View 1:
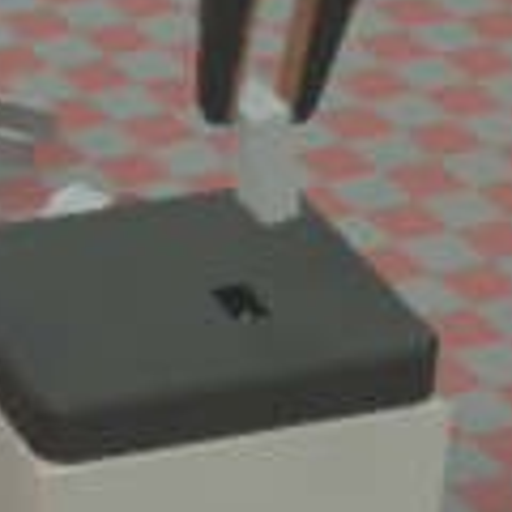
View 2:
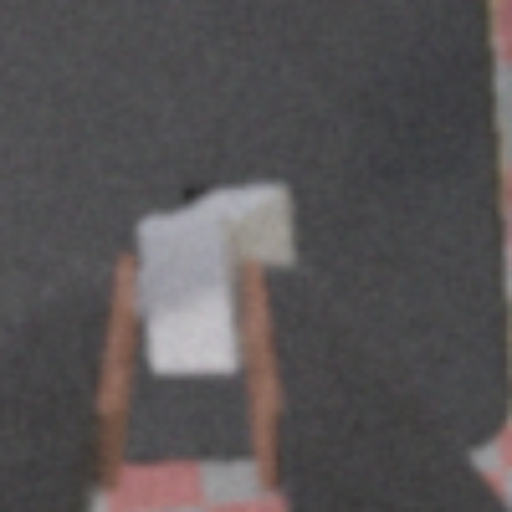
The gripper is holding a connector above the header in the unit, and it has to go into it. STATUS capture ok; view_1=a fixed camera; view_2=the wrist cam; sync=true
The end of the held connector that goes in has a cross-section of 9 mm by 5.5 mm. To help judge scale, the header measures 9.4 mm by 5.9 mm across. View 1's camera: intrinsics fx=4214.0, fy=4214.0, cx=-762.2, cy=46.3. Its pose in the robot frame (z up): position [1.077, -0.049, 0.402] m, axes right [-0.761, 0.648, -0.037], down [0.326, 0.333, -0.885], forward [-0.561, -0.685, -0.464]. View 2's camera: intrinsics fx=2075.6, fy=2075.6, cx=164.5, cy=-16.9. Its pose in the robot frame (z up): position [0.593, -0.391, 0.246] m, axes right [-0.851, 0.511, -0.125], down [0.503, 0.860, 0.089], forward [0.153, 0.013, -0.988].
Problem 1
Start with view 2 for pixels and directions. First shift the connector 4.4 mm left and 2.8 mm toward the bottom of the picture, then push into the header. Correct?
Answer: No. Tilt the connector's back end 11 deg right, pivoting on its tip. Then make that move, and slide it straight in.
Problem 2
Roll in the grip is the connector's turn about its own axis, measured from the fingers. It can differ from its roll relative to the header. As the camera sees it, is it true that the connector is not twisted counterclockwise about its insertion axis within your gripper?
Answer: No
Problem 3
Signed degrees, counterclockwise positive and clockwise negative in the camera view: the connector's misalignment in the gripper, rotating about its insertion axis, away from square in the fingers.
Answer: 6°
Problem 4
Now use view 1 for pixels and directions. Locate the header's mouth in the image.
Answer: (240, 302)
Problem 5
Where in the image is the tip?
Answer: (268, 207)
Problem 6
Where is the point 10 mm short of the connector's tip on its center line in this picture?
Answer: (261, 150)
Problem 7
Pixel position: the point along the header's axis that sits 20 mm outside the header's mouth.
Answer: (250, 184)
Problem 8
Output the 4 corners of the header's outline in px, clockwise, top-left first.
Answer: (208, 289), (244, 283), (273, 314), (235, 321)
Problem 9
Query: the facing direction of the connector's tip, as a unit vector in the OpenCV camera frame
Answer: [0.23, 0.85, 0.47]
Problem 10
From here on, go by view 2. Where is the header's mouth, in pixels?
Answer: (220, 240)
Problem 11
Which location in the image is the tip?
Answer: (259, 244)
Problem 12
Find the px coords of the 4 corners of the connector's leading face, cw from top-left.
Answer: (219, 188), (287, 185), (298, 300), (231, 302)
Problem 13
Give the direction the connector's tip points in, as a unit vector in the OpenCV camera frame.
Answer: [0.31, -0.08, 0.95]
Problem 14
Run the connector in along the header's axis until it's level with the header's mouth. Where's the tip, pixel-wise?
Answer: (272, 209)
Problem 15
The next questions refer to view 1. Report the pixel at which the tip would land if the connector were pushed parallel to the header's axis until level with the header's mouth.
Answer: (261, 289)
